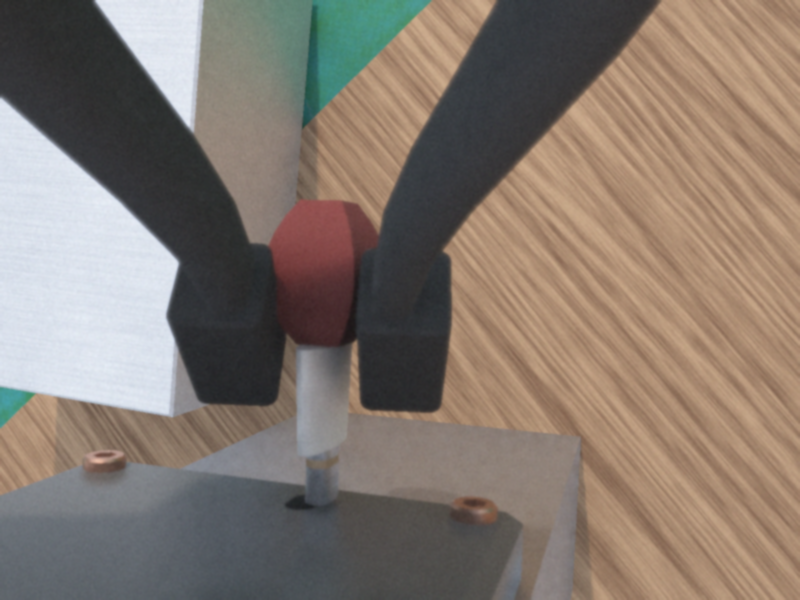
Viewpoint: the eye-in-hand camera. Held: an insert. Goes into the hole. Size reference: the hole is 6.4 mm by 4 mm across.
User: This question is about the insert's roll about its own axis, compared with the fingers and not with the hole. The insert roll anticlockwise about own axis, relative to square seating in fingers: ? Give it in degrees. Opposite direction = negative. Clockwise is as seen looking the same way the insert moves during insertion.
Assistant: -16
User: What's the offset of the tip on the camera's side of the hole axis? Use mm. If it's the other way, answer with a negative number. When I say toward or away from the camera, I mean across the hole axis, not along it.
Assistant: 0.3
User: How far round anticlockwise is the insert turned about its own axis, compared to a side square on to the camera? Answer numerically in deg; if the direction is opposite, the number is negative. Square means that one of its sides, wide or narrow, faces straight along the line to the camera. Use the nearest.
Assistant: -22
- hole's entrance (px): [304, 502]
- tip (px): [321, 498]
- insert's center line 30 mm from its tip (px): [328, 261]
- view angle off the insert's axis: 72°
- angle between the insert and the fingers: 51°
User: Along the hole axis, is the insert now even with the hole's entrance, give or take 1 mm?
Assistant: yes
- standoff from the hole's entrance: 0.5 mm
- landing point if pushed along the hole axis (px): [321, 503]
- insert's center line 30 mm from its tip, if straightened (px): [329, 261]
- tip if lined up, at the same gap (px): [304, 497]
